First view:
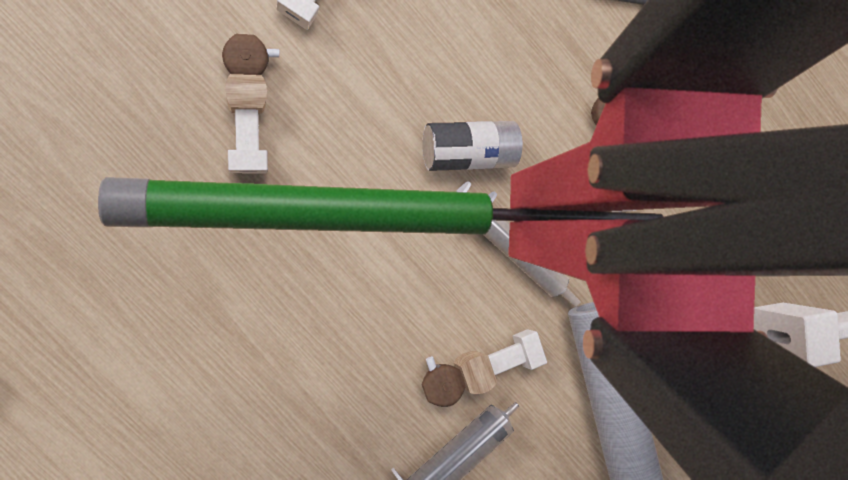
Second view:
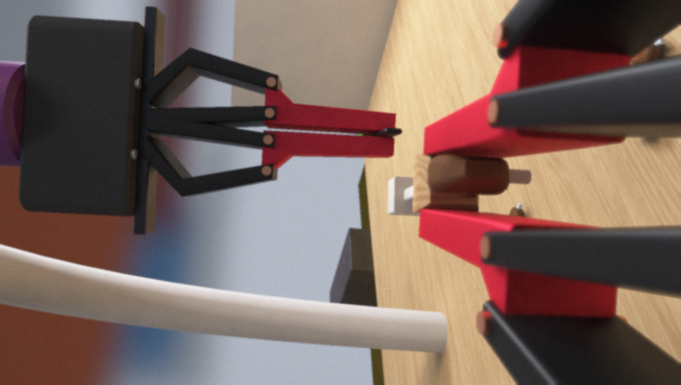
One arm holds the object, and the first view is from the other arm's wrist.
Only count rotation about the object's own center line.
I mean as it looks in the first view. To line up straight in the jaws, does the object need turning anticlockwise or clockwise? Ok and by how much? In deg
0°
